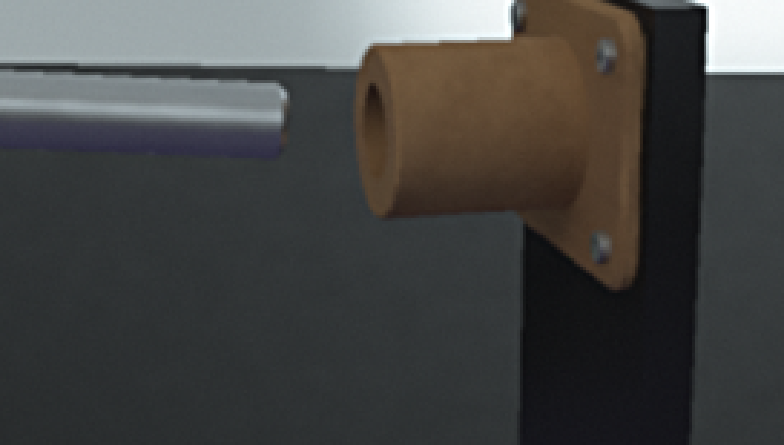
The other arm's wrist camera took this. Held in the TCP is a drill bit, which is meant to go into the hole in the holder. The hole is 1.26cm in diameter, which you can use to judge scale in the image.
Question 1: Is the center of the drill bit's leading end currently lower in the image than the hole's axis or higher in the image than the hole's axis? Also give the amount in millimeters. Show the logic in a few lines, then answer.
Leading end at [283, 121], hole at [374, 132]
Gap along the axis ≈ 11.4 mm
Pushed straight in, it lands at [368, 117]
Its miss has a component of 14.7 px toward the top of the picture
Scale that way ≈ 7.7 px/mm
Offset = 14.7 / 7.7 = 1.9 mm
Answer: Higher, 1.9 mm
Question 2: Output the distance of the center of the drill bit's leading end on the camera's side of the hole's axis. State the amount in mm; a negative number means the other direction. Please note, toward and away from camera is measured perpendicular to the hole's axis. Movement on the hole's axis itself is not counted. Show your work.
Leading end at [283, 121], hole at [374, 132]
Gap along the axis ≈ 11.4 mm
Pushed straight in, it lands at [368, 117]
Its miss has a component of 5.2 px further from the camera
Scale that way ≈ 1.82 px/mm
Offset = 5.2 / 1.82 = 2.9 mm
Answer: -2.9
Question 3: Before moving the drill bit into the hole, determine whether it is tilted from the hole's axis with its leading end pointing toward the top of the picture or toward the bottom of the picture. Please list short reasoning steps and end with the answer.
Leading end at [283, 121]
30 mm back along its center line: [46, 111]
If it were straight, that would be at [47, 133]
The difference has a component of 22.2 px toward the top of the picture
At about 8.02 px/mm, that's 22.2 / 8.02 = 2.8 mm
Its rear end leans asin(2.8 / 30) = 5° that way, so its leading end points toward the bottom of the picture
Answer: Down
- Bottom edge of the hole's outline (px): [377, 180]
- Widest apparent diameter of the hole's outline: 97 px
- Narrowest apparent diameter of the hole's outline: 23 px
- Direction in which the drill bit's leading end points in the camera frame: [0.96, 0.03, 0.26]
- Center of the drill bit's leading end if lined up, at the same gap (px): [288, 136]
